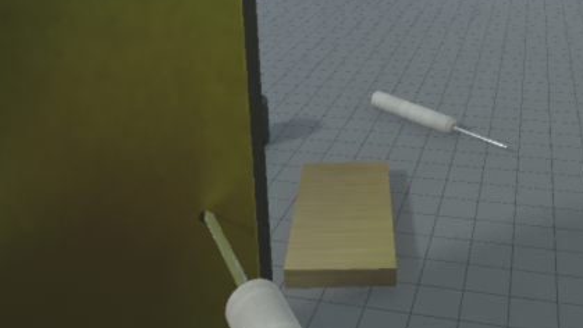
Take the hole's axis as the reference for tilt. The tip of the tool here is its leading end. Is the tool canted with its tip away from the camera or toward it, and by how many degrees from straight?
Tip away from the camera, 4.2°

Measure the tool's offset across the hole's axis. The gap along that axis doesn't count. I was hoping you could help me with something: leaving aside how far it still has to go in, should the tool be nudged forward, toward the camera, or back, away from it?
back

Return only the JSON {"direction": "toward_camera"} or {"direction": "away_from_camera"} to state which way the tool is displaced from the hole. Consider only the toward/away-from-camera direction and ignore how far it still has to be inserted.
{"direction": "toward_camera"}

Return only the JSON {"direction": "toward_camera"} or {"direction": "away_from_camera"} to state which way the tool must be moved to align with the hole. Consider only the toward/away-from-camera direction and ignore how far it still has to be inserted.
{"direction": "away_from_camera"}

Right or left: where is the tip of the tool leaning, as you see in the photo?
left

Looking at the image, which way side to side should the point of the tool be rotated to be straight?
Right
